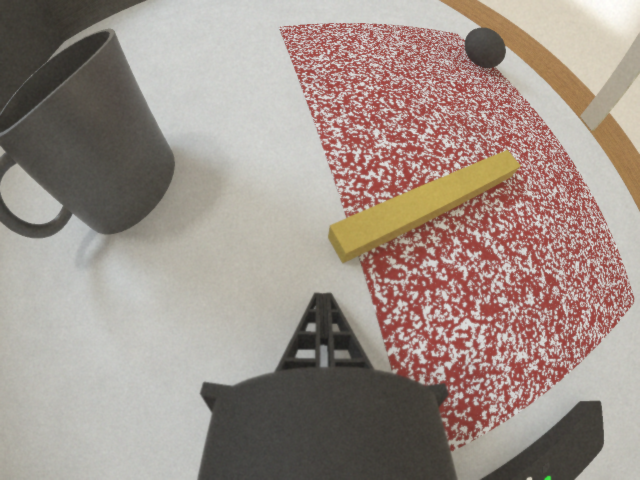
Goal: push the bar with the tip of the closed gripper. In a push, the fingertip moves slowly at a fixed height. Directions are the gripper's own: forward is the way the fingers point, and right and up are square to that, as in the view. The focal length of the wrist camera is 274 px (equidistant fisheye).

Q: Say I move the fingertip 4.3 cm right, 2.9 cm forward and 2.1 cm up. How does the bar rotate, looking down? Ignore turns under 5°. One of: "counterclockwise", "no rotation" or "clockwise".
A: no rotation
